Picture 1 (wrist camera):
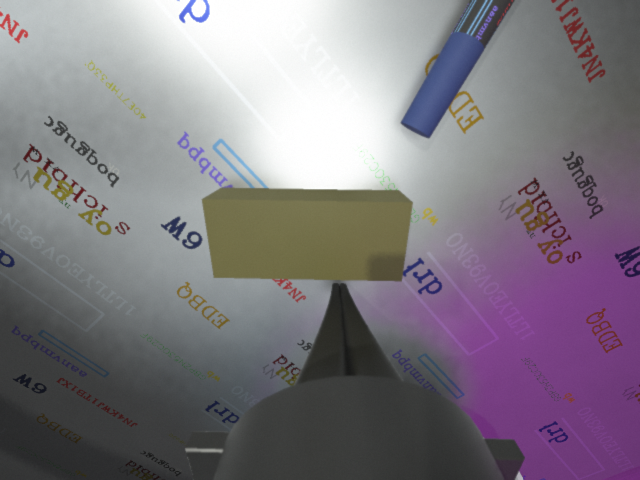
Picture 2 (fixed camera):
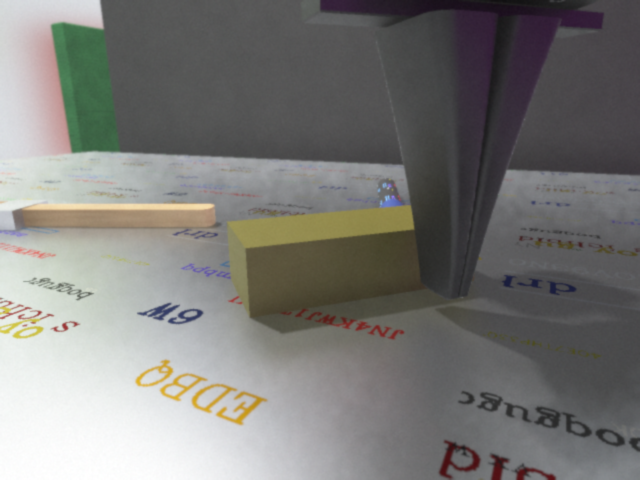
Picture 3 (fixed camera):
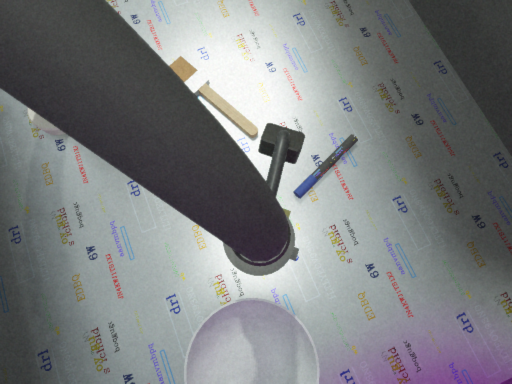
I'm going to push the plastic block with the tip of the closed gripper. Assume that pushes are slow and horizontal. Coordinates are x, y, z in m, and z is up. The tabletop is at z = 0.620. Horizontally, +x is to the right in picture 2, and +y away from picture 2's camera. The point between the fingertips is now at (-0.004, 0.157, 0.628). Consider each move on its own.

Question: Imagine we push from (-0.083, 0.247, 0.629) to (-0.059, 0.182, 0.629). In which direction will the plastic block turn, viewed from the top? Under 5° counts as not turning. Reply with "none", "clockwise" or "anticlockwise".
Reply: anticlockwise

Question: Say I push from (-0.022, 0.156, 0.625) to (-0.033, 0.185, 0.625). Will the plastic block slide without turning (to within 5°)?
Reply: Yes.

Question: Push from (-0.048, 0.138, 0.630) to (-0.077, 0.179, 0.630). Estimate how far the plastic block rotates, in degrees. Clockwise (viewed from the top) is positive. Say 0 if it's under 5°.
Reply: 32

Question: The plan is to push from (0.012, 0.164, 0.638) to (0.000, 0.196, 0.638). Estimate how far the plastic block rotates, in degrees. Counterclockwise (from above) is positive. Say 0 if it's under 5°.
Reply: 20

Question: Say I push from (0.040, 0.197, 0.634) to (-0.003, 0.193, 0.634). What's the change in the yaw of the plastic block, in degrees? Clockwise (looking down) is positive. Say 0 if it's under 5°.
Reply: 0

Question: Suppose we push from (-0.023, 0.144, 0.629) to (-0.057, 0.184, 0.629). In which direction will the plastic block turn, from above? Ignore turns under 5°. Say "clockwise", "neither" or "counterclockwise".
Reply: clockwise

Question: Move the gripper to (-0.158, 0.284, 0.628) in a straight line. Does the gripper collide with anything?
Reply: Yes

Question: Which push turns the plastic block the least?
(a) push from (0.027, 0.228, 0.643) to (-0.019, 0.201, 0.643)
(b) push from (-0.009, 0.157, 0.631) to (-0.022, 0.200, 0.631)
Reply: (a)

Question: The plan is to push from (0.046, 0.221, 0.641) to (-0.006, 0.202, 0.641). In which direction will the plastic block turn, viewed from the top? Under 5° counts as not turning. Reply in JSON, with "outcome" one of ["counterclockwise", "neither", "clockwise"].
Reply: {"outcome": "neither"}

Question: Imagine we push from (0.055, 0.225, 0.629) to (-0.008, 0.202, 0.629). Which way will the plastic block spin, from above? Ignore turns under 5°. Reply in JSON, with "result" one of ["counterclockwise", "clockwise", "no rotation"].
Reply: {"result": "no rotation"}
